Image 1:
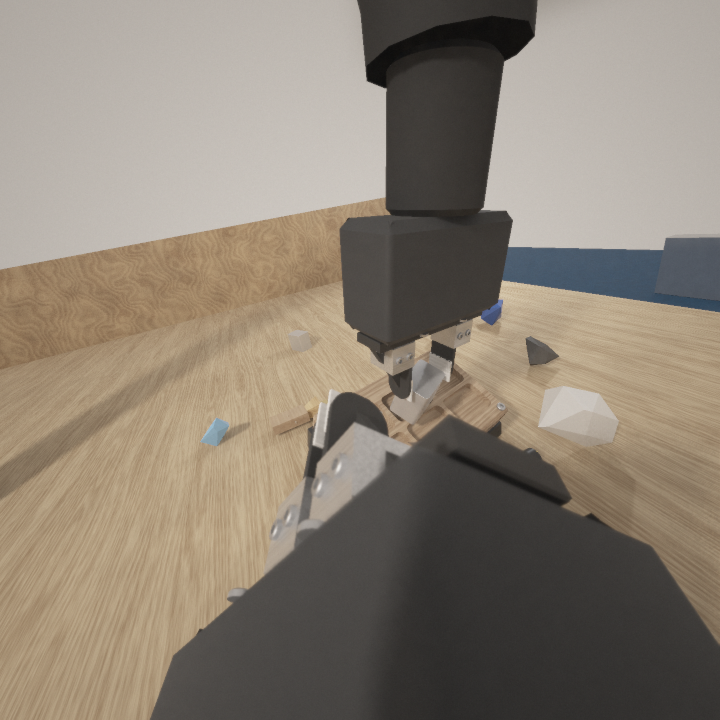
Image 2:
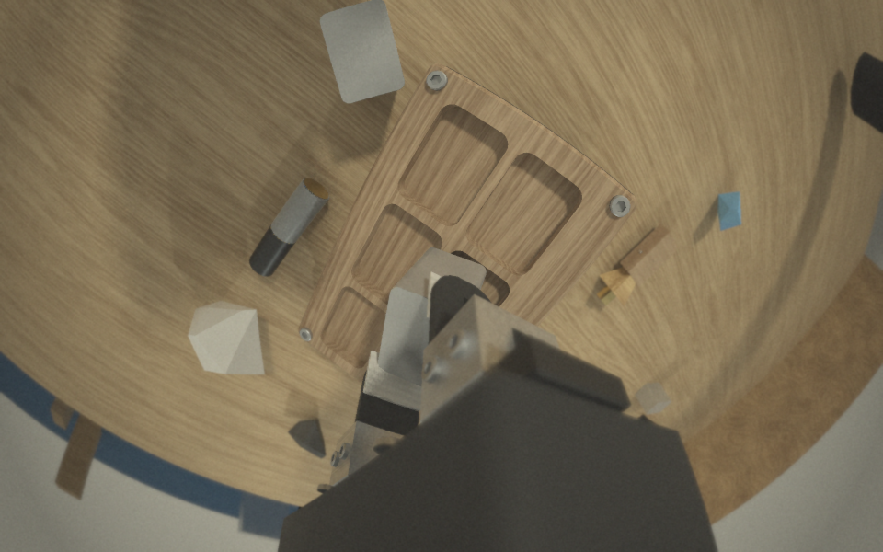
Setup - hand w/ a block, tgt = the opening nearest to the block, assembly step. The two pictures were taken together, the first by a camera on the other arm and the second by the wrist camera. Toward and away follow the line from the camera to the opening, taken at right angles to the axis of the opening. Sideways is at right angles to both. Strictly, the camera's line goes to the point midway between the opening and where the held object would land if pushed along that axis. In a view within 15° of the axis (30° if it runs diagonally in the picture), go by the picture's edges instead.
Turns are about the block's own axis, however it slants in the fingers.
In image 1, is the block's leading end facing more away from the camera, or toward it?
away
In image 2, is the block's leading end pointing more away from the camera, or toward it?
away
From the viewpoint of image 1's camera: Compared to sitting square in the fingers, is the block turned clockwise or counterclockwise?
counterclockwise
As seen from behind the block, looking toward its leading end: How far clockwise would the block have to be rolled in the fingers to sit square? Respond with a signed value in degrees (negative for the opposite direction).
20
